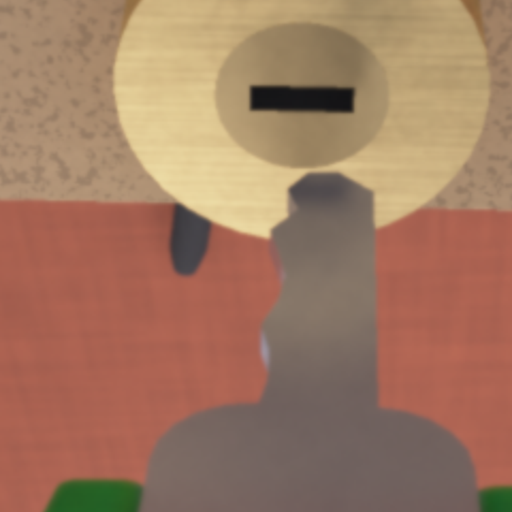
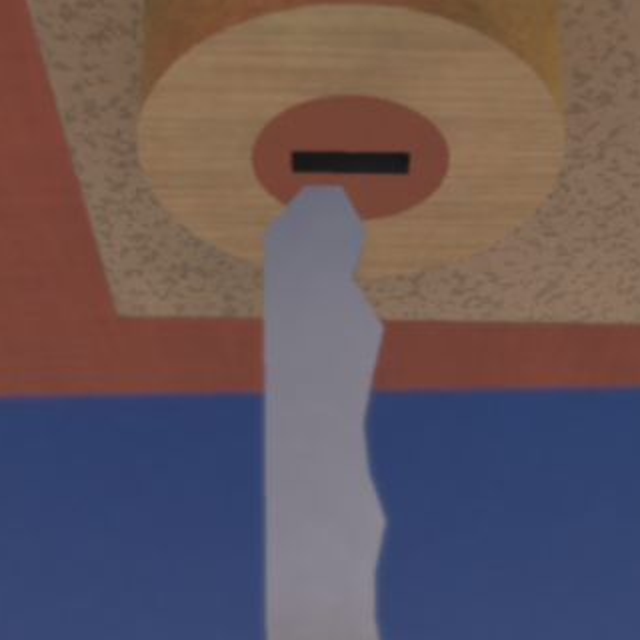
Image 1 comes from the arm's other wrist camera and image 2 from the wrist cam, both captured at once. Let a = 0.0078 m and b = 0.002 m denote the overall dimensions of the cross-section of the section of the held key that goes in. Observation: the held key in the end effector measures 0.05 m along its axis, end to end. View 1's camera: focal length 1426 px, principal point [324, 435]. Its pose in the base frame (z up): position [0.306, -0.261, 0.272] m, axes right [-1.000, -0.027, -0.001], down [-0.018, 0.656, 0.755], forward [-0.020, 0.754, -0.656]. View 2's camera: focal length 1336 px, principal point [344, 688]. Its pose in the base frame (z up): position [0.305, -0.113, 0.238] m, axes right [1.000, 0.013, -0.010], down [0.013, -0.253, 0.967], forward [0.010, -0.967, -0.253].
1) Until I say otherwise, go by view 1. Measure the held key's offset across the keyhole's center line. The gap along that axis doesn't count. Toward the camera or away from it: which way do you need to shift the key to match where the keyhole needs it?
Toward

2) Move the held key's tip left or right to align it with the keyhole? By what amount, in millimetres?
2 mm left

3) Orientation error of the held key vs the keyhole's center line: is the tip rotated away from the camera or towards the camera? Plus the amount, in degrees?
11° away

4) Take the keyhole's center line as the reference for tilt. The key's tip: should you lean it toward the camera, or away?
toward
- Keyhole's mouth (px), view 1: [302, 98]
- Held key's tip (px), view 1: [323, 183]
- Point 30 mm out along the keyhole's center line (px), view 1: [297, 376]
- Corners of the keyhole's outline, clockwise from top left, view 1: [249, 84], [355, 86], [353, 112], [249, 110]
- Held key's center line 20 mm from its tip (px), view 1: [318, 322]
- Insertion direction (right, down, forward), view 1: [0.00, -0.75, 0.66]
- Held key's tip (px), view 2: [323, 192]
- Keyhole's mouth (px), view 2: [350, 162]
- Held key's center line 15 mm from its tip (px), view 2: [325, 418]
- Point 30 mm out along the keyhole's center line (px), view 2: [346, 569]
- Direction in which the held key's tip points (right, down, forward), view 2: [-0.01, -1.00, 0.06]
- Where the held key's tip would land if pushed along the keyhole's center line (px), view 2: [324, 122]
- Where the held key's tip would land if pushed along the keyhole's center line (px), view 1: [323, 141]
